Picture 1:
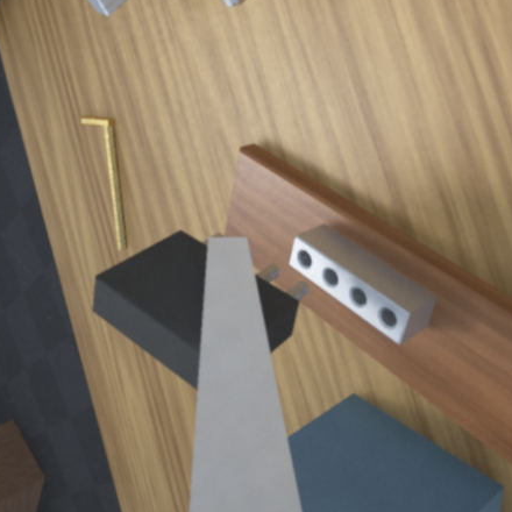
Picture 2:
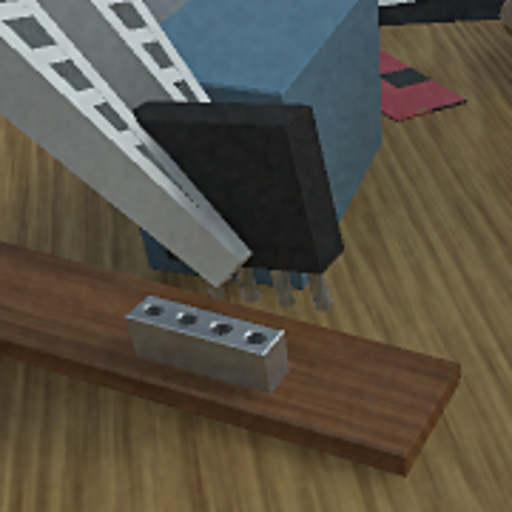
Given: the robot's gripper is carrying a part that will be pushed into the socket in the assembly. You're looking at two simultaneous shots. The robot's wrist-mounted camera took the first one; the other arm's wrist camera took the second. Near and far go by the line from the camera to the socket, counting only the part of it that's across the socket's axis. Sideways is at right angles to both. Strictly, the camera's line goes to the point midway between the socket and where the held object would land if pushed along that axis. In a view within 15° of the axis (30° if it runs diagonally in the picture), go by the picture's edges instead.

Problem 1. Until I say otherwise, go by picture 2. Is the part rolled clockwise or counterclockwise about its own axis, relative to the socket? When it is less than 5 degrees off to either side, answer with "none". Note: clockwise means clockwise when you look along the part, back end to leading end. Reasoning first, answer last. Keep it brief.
Across its leading end, its midline runs from (212, 294) to (330, 307)
Matched to the socket, that would run from (212, 294) to (330, 307)
So it's rolled about 0°
=> none
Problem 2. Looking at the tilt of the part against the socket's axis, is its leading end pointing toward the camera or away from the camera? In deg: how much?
toward, 6 degrees
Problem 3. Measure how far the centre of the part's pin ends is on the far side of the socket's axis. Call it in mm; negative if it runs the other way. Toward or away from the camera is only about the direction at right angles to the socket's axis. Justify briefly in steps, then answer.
Picture 2: leading end at (269, 301), socket at (204, 322)
Picture 1: leading end at (260, 262), socket at (343, 287)
Let g be the gap along the axis, d the offset away from picture 2's camera, and s the offset to the right in picture 2
s ≈ 13.3 mm
In picture 2 it looks 2.2 mm out along the axis: 0.81 g + 0.58 d - 0.03 s = 2.2
In picture 1 it looks -13.3 mm across the axis (down is positive): 0.96 d - 0.28 s = -13.3
Solving: g = 10.4 mm, d = -10.0 mm
=> -10.0
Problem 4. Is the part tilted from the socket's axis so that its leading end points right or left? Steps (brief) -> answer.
Leading end at (269, 301)
30 mm back along its center line: (223, 150)
If it were straight, that would be at (248, 155)
The difference has a component of 22.8 px left
At about 6.02 px/mm, that's 22.8 / 6.02 = 3.8 mm
Its back end leans asin(3.8 / 30) = 7° that way, so its leading end points right
=> right
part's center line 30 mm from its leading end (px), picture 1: (173, 320)
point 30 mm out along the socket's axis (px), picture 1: (248, 335)
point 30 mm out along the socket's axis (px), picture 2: (175, 190)
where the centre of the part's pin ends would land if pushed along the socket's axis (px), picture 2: (275, 342)
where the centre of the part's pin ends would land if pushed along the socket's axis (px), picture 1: (290, 249)
